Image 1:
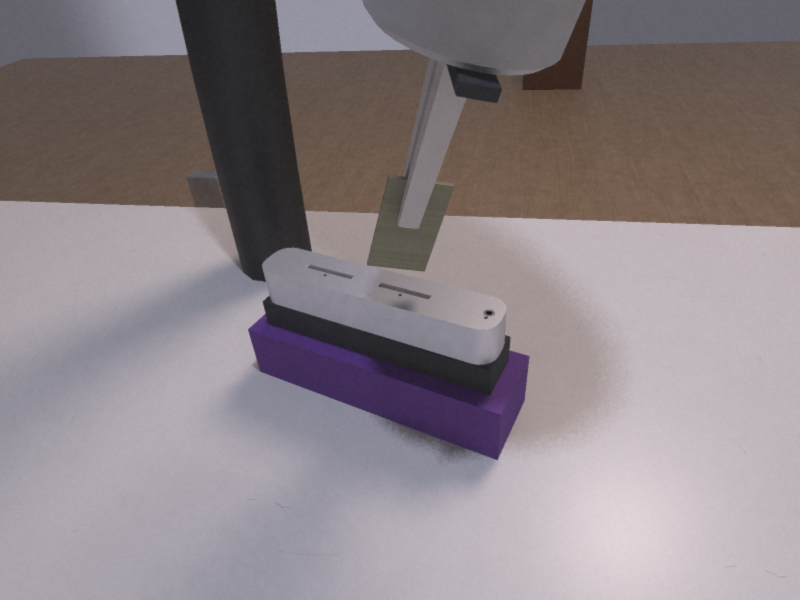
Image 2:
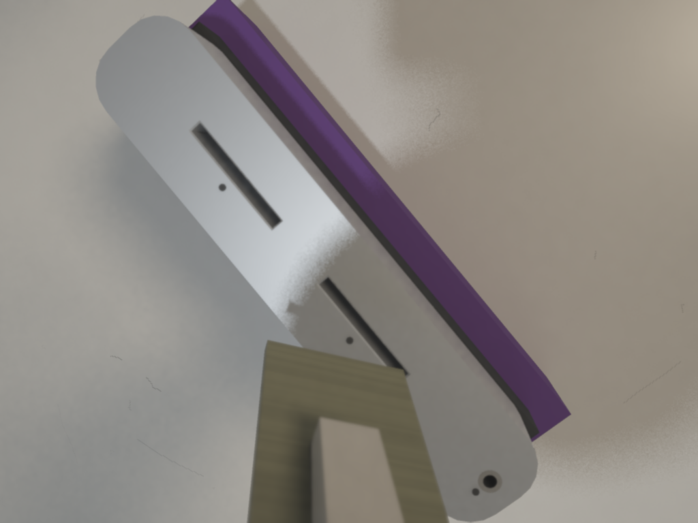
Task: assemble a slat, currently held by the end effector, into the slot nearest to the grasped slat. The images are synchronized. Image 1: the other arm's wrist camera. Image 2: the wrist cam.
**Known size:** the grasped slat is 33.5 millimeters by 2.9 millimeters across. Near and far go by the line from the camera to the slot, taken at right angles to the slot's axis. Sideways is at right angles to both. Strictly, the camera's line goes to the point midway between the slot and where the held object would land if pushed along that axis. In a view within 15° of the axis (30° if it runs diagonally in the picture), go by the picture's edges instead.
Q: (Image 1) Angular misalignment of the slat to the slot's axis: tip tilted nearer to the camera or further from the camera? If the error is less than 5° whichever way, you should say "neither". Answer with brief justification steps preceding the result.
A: Tip at (396, 267)
20 mm back along its center line: (403, 240)
If it were straight, that would be at (393, 236)
The difference has a component of 3.2 px nearer to the camera
At about 0.93 px/mm, that's 3.2 / 0.93 = 3.4 mm
Its tail end leans asin(3.4 / 20) = 10° that way, so its tip points further from the camera
=> Further

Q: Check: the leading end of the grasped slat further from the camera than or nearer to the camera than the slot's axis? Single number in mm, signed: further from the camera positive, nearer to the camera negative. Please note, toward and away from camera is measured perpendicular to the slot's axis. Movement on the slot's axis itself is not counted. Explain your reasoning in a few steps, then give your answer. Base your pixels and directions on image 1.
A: Image 1: tip at (396, 267), slot at (403, 290)
Image 2: tip at (335, 359), slot at (363, 329)
Let g be the gap along the axis, d the offset away from image 1's camera, and s the offset to the right in image 1
s ≈ -3.6 mm
In image 1 it looks 13.8 mm out along the axis: 0.81 g + 0.58 d = 13.8
In image 2 it looks 9.3 mm out along the axis: 0.25 g - 0.97 d - 0.03 s = 9.3
Solving: g = 20.1 mm, d = -4.3 mm
=> -4.3

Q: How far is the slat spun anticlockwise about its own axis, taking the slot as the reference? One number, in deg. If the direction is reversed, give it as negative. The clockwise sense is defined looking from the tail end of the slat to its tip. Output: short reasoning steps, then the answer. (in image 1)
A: Across its tip, its midline runs from (367, 263) to (424, 270)
Matched to the slot, that would run from (371, 253) to (421, 281)
So it's rolled about 33° anticlockwise
=> 33

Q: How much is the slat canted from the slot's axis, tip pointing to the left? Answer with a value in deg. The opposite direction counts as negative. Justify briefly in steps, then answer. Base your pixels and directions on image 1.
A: Tip at (396, 267)
20 mm back along its center line: (403, 240)
If it were straight, that would be at (393, 236)
The difference has a component of 9.8 px to the right
At about 1.83 px/mm, that's 9.8 / 1.83 = 5.4 mm
Its tail end leans asin(5.4 / 20) = 16° that way, so its tip points to the left
=> 16
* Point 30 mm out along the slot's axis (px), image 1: (401, 247)
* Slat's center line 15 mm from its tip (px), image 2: (339, 396)
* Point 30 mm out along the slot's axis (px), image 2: (350, 360)
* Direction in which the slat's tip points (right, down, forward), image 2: [-0.08, -0.37, 0.93]
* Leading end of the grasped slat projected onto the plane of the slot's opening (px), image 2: (345, 339)
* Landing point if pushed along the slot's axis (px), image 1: (398, 295)

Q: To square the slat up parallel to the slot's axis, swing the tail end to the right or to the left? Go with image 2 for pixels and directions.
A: Left

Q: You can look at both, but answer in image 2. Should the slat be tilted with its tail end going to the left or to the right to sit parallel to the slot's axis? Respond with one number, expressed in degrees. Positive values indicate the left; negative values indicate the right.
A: 16

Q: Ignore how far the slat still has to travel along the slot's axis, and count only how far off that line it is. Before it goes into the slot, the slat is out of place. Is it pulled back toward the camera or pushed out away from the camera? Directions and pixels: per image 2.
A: Pushed out
